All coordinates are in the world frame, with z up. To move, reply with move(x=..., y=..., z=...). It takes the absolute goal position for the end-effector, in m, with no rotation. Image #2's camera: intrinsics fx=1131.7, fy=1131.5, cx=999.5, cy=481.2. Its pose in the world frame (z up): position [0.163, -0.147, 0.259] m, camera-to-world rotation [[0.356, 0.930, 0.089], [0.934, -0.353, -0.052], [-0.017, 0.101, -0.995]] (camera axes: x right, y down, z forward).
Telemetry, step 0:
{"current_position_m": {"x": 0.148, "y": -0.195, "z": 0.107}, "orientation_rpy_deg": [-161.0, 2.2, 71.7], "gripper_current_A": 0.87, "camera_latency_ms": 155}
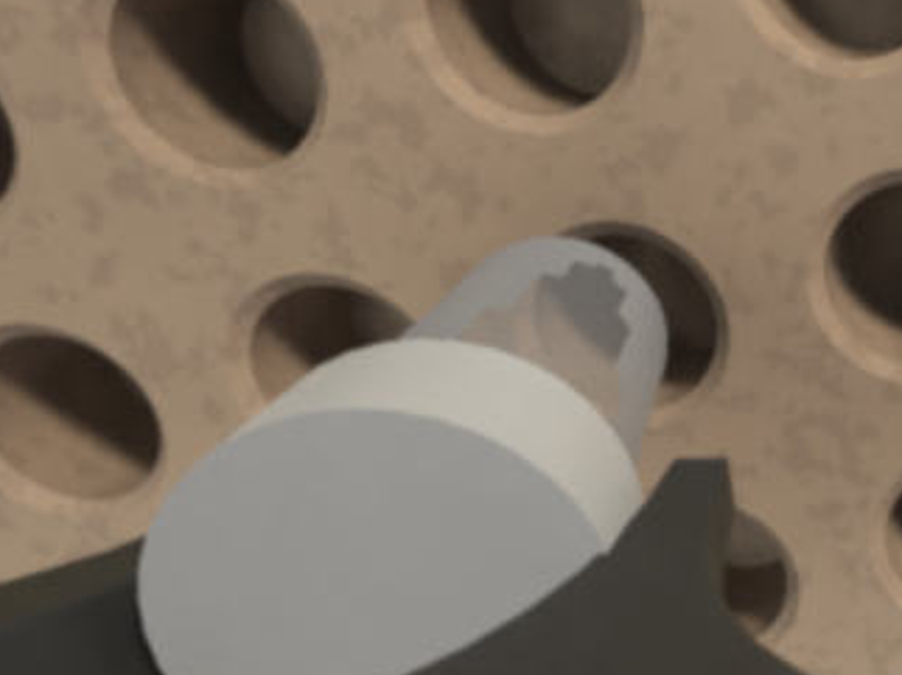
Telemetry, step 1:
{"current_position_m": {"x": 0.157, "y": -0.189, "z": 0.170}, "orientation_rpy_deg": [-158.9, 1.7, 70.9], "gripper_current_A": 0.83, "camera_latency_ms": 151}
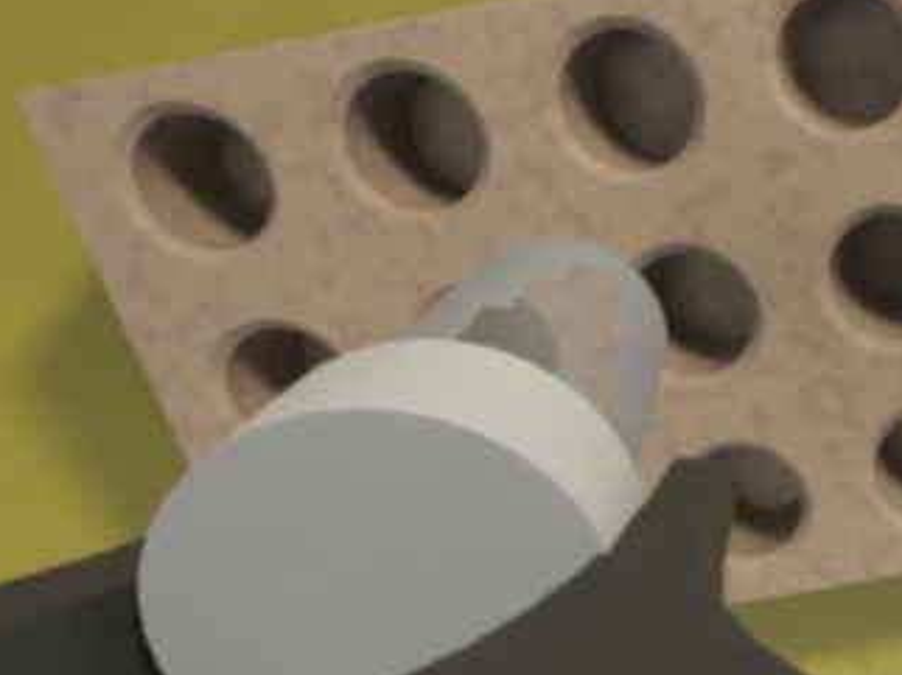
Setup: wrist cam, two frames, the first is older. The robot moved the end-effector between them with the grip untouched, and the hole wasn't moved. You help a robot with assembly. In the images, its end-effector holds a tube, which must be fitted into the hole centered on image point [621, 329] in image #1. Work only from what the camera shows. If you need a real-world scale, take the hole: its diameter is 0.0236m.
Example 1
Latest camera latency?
151 ms

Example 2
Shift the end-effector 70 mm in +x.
move(x=0.227, y=-0.189, z=0.170)
